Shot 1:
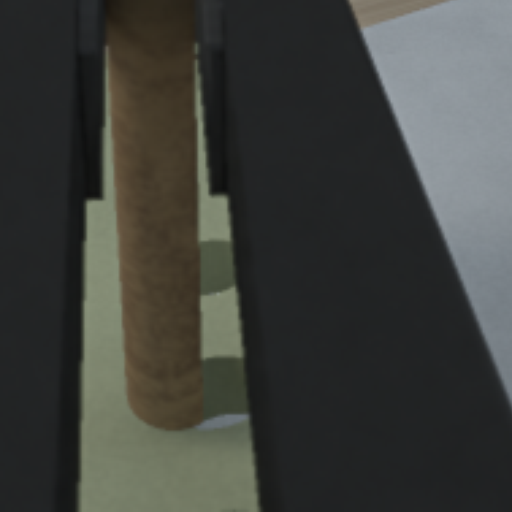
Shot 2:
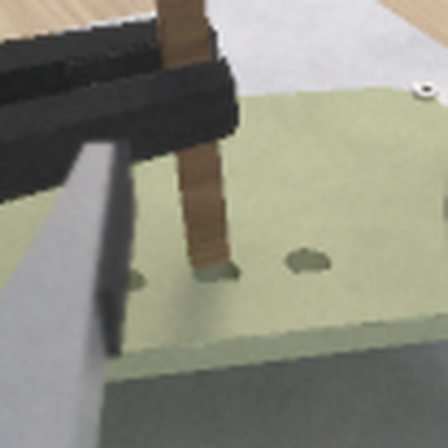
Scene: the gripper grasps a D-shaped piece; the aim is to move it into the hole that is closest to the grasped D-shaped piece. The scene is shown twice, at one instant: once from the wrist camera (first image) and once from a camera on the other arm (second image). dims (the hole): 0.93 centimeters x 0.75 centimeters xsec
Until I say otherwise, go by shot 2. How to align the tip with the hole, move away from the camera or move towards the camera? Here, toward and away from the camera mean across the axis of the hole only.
towards
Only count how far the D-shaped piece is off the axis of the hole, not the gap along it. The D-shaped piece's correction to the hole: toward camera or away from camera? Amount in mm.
Toward camera, 3.1 mm.
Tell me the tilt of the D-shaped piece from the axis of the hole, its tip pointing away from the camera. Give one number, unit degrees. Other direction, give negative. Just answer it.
+11.6
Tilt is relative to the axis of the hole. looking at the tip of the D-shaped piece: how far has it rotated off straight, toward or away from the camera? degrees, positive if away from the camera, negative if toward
+11.6°
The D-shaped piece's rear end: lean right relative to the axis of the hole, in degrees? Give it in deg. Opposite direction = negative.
-7.5
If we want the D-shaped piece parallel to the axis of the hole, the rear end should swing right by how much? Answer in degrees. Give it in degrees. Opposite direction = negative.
+7.5
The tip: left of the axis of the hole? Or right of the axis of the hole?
left
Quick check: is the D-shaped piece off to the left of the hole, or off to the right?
It's off to the left.
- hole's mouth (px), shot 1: (215, 391)
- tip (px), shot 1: (174, 391)
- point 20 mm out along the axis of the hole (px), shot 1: (173, 188)
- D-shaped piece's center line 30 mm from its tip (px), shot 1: (164, 110)
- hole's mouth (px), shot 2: (216, 272)
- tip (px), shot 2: (209, 257)
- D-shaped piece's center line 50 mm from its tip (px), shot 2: (186, 54)
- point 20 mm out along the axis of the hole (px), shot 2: (224, 184)
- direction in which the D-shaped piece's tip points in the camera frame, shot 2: [0.03, 0.69, 0.72]
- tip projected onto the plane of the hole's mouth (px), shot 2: (209, 262)
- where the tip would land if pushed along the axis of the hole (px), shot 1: (176, 402)
